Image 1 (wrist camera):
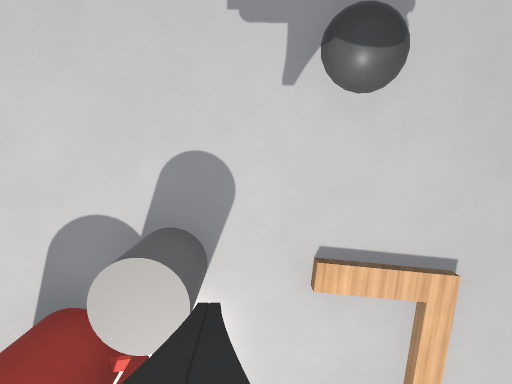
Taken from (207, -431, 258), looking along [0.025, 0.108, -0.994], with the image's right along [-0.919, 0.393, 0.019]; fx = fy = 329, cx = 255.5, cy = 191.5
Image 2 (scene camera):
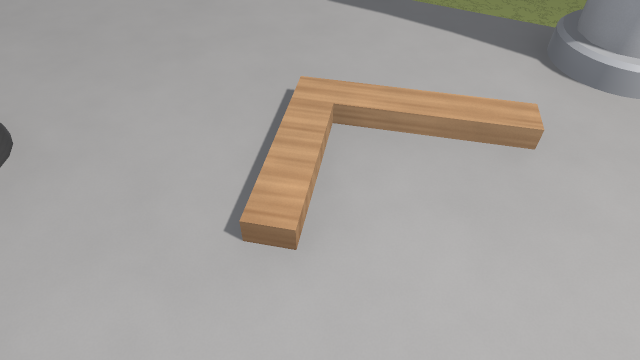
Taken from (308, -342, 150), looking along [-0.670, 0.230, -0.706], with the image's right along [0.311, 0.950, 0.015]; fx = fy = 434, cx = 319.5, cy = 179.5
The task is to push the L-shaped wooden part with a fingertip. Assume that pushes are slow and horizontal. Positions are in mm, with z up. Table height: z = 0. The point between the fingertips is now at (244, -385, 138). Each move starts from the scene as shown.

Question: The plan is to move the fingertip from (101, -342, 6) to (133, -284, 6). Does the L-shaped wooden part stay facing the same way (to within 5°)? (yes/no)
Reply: yes

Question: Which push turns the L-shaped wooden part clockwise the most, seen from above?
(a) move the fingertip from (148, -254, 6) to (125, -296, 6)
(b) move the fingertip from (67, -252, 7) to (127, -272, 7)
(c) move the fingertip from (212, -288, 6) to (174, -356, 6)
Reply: (c)

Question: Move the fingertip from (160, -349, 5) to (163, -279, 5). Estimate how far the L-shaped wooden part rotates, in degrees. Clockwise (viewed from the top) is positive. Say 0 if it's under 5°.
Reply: -12

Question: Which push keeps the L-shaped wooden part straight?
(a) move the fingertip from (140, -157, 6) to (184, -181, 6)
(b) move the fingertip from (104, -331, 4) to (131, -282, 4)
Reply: (b)

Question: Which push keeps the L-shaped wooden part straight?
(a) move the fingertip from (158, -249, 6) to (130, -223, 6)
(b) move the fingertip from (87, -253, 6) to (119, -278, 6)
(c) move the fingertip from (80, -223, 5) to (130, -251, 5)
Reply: (c)

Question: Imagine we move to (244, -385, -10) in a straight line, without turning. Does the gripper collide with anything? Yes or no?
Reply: Yes

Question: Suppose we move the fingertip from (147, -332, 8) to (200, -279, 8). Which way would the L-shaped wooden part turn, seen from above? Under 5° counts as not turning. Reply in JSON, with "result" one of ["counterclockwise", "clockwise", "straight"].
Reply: {"result": "counterclockwise"}

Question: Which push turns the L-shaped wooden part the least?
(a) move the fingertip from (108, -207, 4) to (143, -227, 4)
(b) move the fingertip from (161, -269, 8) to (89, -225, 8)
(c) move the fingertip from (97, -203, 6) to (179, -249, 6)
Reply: (b)

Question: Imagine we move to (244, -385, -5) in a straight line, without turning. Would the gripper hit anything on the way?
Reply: Yes.

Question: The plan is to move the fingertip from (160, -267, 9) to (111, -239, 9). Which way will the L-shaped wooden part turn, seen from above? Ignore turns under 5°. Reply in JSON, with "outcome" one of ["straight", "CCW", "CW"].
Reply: {"outcome": "straight"}
